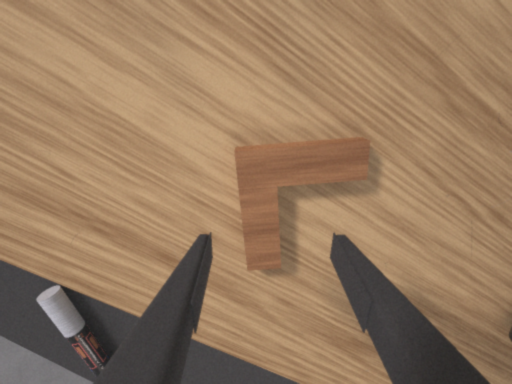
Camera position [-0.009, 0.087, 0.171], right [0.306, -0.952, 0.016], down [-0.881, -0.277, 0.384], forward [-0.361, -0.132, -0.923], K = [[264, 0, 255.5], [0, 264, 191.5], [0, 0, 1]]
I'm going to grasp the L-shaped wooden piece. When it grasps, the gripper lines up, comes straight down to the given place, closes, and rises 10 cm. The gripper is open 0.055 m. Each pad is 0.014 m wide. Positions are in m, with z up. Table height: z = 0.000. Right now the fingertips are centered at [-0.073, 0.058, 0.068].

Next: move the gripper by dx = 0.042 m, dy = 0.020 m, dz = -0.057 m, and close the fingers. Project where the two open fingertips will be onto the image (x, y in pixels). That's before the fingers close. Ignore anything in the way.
[209, 124] and [302, 125]

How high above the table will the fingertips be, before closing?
0.012 m

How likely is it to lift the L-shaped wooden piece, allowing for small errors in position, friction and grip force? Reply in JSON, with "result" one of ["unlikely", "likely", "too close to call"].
{"result": "unlikely"}
